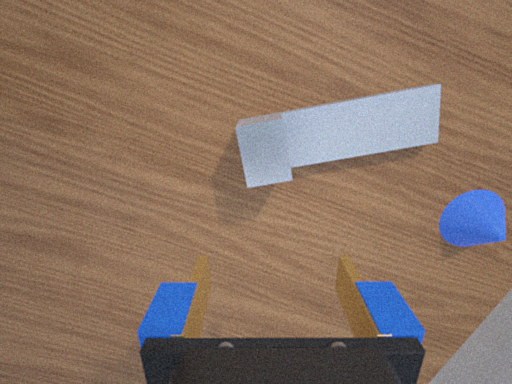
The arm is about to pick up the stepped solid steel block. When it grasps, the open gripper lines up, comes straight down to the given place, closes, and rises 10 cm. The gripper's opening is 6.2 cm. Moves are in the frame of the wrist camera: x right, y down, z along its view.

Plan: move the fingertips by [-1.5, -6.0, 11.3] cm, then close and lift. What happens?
A finger hits the stepped solid steel block on the way in.

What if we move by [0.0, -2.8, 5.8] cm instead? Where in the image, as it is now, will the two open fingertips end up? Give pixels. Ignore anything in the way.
[223, 208] and [312, 207]

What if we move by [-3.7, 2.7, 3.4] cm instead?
[158, 300] and [259, 300]
